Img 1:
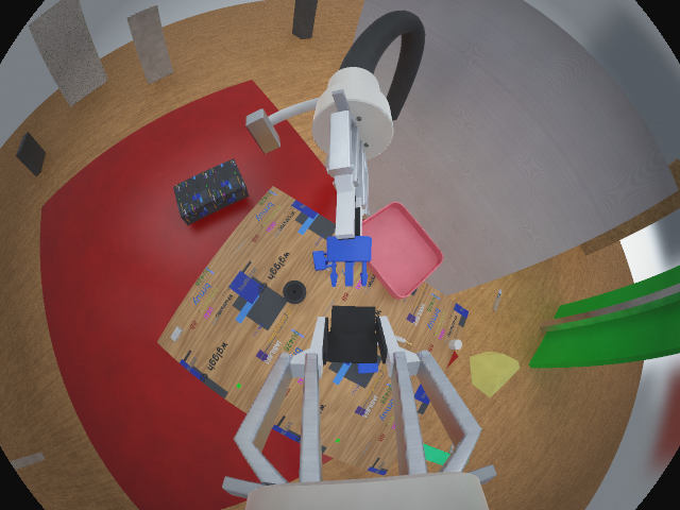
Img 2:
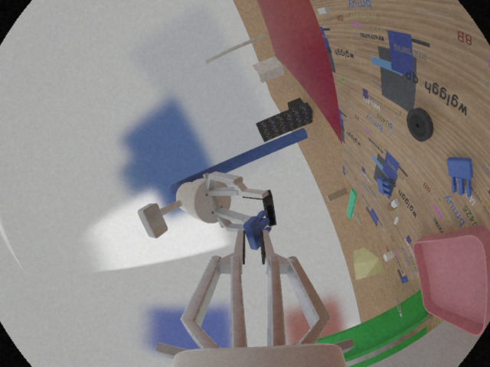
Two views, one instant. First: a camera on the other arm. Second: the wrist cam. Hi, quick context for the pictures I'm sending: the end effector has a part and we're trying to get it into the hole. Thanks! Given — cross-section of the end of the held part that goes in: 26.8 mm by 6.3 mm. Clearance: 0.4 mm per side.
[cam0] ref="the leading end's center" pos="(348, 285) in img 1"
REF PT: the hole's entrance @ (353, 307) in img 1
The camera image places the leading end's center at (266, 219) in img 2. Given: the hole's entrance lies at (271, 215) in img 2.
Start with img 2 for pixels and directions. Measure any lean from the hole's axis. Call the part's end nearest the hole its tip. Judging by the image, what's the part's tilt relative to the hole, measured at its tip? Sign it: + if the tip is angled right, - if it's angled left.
34°
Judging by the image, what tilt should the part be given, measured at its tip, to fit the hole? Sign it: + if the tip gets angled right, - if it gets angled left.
-34°
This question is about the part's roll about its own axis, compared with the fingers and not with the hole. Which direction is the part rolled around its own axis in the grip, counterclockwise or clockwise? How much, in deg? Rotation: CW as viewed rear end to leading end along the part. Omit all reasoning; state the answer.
counterclockwise, 21°
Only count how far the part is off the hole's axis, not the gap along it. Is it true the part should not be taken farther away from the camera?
No
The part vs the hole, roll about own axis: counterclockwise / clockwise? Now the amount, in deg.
counterclockwise, 5°
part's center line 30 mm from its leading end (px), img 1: (349, 243)
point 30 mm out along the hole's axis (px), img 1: (354, 268)
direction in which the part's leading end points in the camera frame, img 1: [0.00, 0.98, 0.17]
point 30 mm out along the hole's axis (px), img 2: (274, 229)
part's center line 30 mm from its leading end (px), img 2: (252, 235)
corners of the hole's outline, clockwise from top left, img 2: (266, 205), (272, 204), (275, 224), (269, 225)
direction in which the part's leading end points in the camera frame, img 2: [0.55, -0.36, 0.75]
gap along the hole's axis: 15.1 mm
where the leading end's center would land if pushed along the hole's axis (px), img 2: (265, 213)
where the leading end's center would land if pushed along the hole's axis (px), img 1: (348, 305)
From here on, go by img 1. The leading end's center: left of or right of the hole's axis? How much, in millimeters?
left, 4.1 mm
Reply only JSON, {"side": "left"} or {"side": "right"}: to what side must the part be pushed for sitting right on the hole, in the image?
{"side": "right"}
